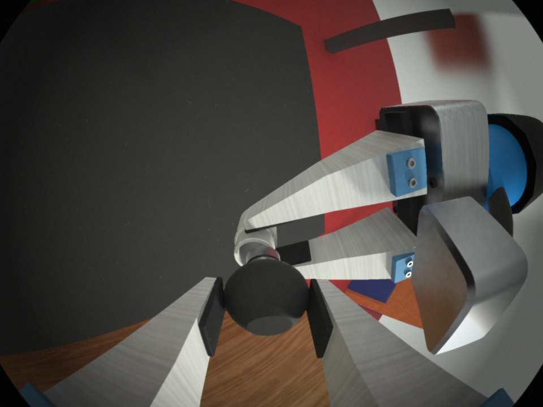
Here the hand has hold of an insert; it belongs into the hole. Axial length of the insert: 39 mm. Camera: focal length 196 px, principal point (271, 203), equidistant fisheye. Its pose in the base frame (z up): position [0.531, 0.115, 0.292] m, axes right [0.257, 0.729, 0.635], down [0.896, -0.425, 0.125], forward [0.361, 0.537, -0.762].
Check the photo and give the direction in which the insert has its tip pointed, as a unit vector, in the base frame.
[-0.12, 0.60, -0.79]
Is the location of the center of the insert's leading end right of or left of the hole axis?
Right
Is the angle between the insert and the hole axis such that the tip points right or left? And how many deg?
Left, 5°
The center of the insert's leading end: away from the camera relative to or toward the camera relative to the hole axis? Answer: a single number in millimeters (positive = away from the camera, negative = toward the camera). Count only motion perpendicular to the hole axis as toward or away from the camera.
0.2
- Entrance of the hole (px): (254, 255)
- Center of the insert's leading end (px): (262, 258)
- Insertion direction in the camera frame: [-0.01, -0.38, 0.93]
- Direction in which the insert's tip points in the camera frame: [-0.10, -0.46, 0.88]
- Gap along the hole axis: 1.2 mm
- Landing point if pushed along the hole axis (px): (262, 256)
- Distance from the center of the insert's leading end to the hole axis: 4.4 mm
